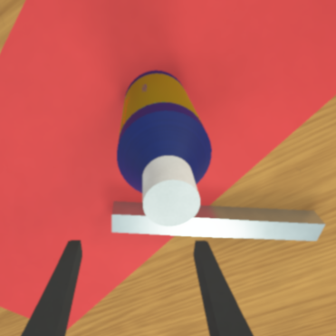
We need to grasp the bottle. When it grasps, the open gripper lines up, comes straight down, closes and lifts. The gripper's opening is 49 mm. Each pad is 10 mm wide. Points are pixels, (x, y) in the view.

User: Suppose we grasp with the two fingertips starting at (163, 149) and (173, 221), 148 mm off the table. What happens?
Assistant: It's held firmly, and lifts cleanly.
